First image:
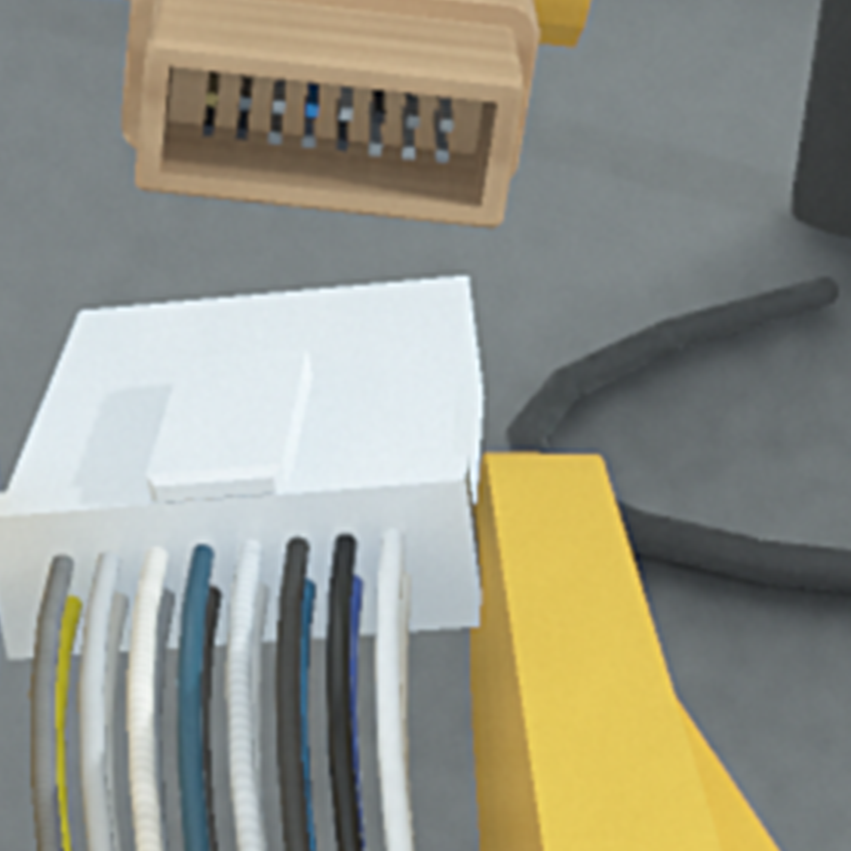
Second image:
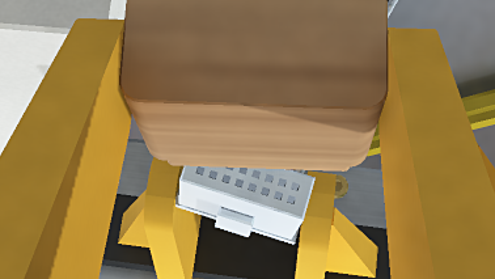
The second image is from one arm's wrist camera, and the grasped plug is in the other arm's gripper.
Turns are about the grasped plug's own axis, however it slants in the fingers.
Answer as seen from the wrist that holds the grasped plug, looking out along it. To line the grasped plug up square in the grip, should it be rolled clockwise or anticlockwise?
clockwise
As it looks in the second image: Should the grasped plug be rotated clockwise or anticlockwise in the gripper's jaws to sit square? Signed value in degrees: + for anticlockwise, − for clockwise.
9
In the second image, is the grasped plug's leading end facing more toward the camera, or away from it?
toward
